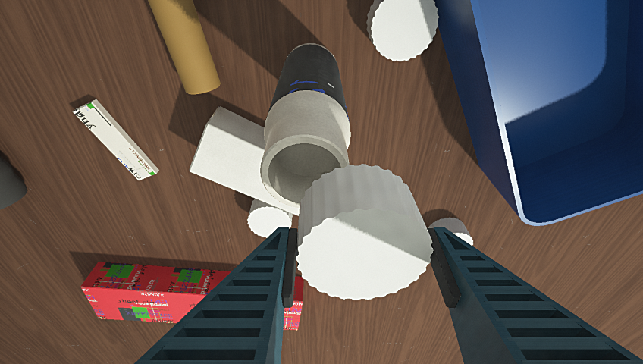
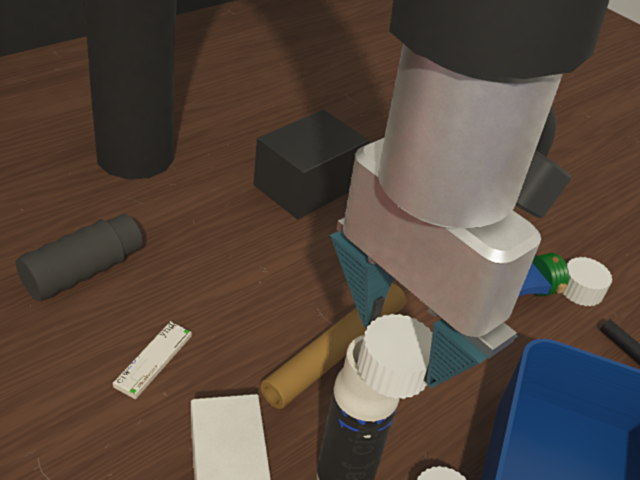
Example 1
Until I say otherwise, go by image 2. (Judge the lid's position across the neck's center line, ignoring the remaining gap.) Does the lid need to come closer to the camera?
No.
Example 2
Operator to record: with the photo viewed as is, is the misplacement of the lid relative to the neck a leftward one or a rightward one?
Rightward
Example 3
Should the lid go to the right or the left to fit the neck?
It should go to the left.
